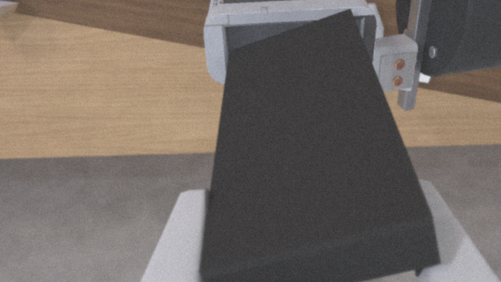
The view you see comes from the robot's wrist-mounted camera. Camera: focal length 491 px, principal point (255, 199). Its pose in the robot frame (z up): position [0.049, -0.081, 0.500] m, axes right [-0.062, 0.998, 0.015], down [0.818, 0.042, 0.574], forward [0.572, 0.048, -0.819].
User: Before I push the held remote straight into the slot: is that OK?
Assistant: No. Roll the held remote 17° clockwise, as seen from its tail end. Then slide it straight in.

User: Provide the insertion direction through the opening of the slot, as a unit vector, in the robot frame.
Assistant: [-0.05, 0.00, -1.00]

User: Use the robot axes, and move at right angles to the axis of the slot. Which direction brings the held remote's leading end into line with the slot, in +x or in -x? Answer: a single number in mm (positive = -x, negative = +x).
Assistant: -0.8

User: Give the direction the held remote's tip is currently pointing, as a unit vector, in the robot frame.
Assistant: [-0.08, 0.02, -1.00]

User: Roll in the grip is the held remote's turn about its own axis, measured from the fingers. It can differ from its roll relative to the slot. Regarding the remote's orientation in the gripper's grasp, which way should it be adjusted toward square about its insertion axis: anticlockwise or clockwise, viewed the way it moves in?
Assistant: Clockwise

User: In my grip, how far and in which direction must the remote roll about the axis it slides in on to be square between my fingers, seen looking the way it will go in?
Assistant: 17° clockwise

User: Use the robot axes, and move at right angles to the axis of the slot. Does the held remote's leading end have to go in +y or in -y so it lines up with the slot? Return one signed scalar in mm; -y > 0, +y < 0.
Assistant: 0.0

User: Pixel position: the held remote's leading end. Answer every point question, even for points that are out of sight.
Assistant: (293, 45)

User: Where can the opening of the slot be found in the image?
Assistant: (292, 47)

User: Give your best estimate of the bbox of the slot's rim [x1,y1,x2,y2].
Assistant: [224, 20, 361, 72]

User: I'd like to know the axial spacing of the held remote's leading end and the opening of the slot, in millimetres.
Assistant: 1.0 mm

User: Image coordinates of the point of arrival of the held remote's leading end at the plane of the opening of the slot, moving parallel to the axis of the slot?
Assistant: (293, 44)

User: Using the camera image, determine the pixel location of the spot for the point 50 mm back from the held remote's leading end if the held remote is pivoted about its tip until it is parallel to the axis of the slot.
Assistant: (305, 109)

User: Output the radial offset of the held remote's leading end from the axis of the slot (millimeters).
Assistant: 0.8 mm
